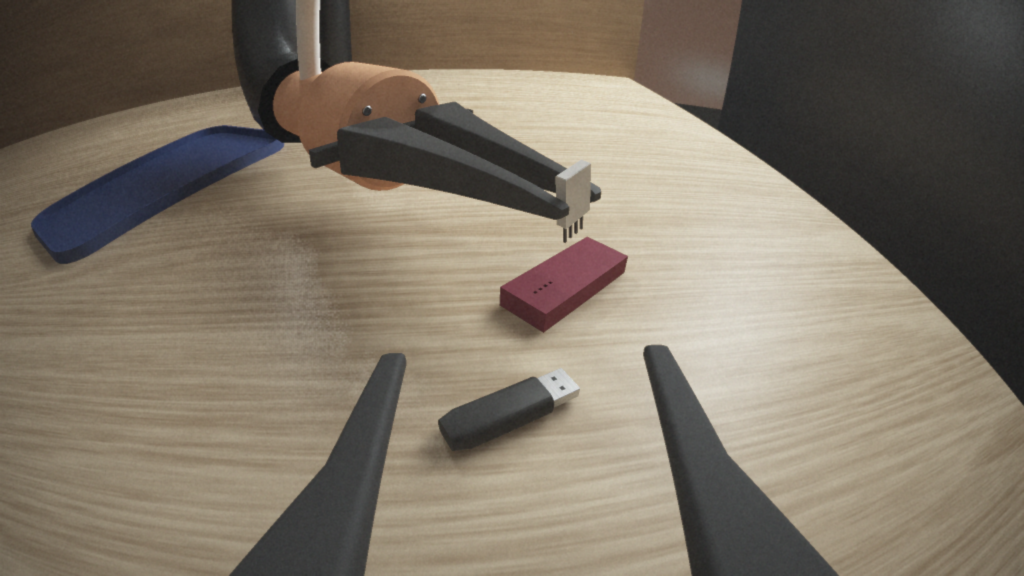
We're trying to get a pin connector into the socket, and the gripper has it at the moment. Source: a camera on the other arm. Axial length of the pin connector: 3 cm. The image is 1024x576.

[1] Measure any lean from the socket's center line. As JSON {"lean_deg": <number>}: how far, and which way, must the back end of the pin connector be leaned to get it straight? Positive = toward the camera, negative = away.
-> {"lean_deg": -10}
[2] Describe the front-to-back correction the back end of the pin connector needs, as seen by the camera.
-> Leaning away from the camera
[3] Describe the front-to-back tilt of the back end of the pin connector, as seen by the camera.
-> Leaning toward the camera
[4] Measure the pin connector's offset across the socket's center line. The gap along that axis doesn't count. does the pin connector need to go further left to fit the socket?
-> yes
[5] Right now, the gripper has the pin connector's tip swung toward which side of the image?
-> Right
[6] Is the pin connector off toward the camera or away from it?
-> toward
